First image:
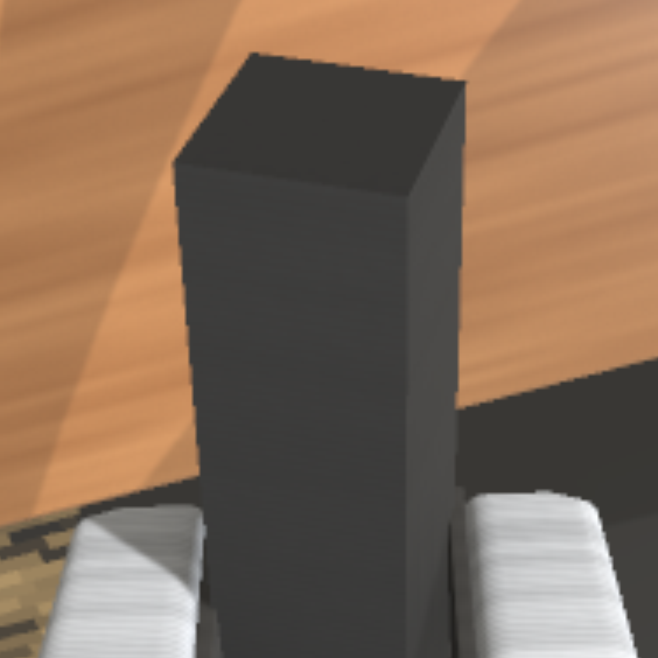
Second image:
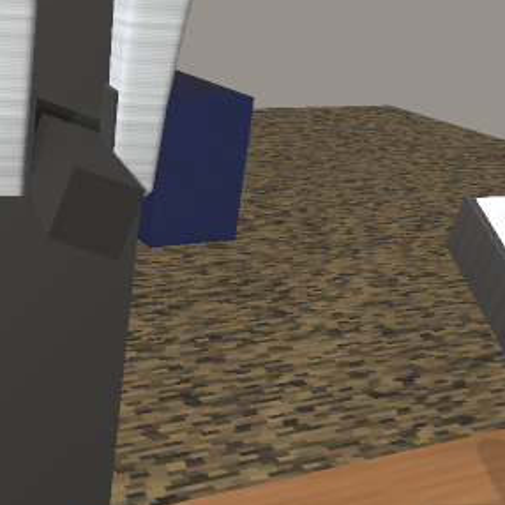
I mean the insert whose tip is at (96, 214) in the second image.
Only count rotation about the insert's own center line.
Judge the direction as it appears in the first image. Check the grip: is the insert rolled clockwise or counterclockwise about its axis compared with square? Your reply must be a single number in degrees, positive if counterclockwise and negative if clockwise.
-17
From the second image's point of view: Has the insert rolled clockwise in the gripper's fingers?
yes
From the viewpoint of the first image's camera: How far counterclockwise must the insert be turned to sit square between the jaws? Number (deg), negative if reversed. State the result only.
17
